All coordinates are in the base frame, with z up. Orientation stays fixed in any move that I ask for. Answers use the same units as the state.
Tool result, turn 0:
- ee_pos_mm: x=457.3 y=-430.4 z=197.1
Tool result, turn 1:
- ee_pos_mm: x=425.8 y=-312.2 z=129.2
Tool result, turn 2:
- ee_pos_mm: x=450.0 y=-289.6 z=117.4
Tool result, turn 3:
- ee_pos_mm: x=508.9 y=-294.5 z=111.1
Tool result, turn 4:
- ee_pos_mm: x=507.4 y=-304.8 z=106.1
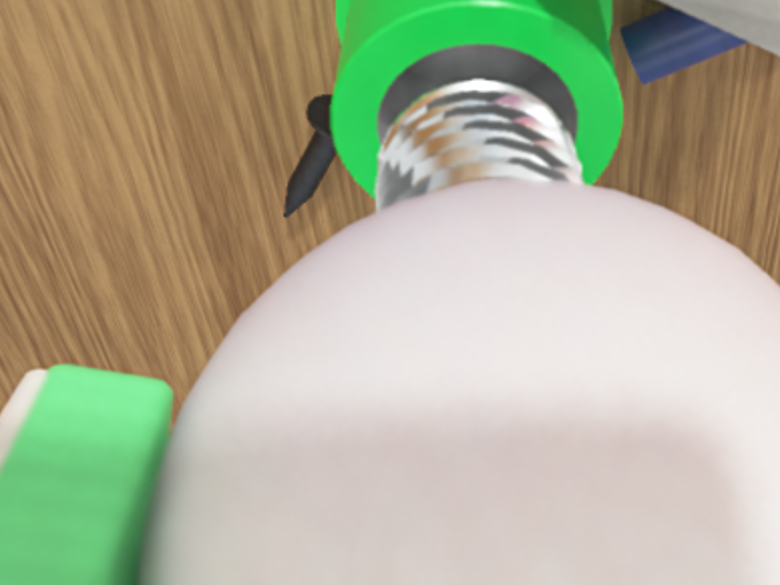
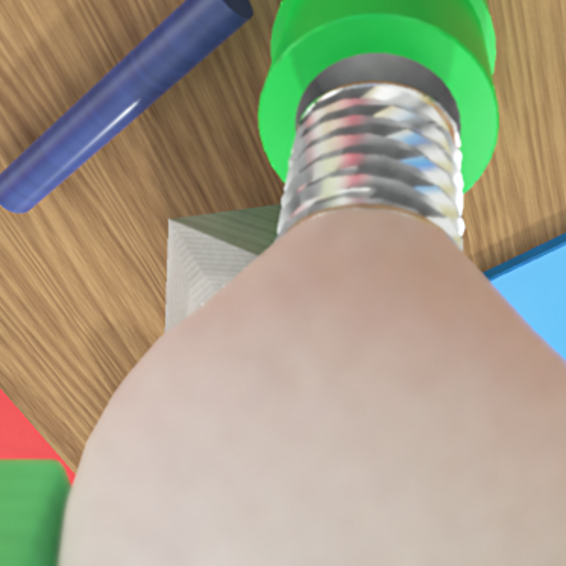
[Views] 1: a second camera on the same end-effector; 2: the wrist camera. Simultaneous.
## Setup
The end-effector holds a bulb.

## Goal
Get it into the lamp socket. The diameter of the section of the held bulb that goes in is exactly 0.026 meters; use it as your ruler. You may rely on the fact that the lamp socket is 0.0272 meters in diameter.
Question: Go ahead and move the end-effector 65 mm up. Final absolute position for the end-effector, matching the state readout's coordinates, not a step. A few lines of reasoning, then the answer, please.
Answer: Now at x=507.4 y=-304.8 z=106.1
Move by x=0.0 y=0.0 z=65.0
x: 507.4 + 0.0 = 507.4
y: -304.8 + 0.0 = -304.8
z: 106.1 + 65.0 = 171.1
So: x=507.4 y=-304.8 z=171.1
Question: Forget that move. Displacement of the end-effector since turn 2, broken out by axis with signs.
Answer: x=57.4 y=-15.2 z=-11.3
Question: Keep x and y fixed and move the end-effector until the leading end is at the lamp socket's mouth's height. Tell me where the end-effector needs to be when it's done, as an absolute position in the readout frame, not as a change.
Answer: x=507.4 y=-304.8 z=100.2
